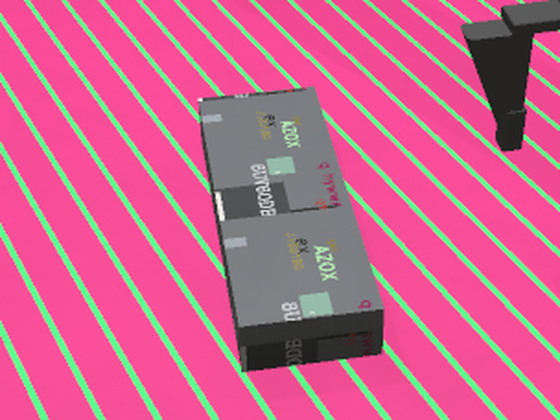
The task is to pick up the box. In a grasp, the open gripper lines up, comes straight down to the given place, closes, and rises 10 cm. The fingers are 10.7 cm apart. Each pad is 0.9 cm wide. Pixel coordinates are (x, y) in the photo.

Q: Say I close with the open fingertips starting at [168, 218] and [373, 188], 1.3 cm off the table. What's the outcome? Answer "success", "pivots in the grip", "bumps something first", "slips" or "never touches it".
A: success
